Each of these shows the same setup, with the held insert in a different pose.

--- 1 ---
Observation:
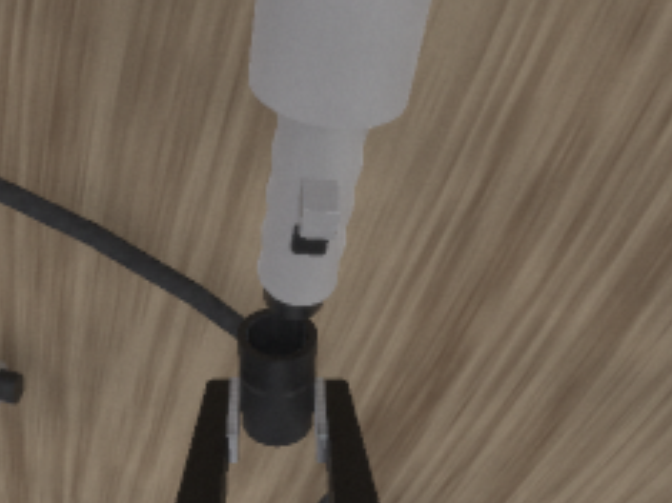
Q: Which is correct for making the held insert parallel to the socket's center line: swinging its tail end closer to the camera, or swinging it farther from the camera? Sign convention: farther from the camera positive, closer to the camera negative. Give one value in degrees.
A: 6
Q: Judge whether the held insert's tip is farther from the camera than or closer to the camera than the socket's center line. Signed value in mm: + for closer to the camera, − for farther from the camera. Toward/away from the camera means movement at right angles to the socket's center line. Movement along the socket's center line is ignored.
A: 0
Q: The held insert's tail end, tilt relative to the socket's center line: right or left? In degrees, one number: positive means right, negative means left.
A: 6
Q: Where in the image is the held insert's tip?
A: x=292, y=299
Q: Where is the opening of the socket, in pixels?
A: x=277, y=333
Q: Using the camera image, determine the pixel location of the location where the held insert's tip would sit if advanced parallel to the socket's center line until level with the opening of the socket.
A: x=292, y=333

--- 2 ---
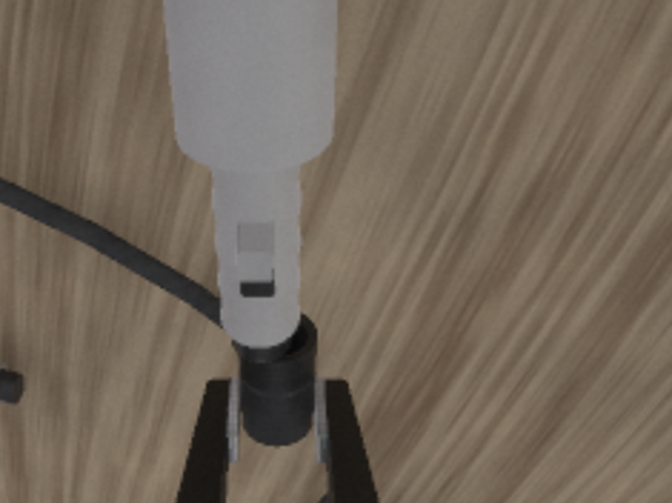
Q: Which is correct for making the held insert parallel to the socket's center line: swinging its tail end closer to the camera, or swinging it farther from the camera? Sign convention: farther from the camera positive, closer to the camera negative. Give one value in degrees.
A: 3
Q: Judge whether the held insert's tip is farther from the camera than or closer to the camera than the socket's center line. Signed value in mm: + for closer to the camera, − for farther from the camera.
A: 3
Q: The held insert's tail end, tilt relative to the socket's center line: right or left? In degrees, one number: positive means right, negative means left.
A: -1
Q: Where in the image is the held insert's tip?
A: x=261, y=341
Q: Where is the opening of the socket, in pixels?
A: x=277, y=333
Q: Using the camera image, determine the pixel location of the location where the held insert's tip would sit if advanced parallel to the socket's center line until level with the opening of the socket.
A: x=261, y=345

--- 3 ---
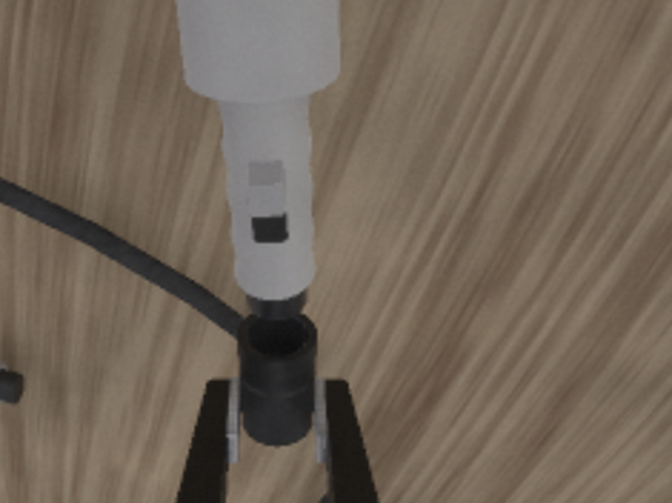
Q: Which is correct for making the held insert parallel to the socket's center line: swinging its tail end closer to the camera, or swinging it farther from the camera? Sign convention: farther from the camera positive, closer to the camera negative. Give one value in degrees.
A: -1
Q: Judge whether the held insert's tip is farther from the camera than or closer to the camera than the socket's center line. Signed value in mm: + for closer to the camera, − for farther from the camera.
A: 0
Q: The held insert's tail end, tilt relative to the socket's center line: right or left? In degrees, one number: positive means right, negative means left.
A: -3
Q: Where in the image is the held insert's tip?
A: x=277, y=301
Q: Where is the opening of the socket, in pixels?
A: x=277, y=333
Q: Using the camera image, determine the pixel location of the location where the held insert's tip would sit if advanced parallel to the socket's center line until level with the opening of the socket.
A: x=277, y=333
